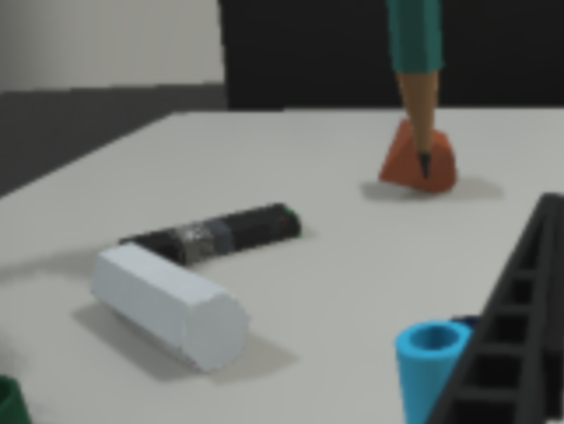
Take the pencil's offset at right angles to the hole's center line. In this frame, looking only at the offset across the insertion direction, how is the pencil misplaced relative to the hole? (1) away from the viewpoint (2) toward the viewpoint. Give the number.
1
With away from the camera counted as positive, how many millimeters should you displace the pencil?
-3.1 mm
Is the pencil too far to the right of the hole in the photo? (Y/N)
Y
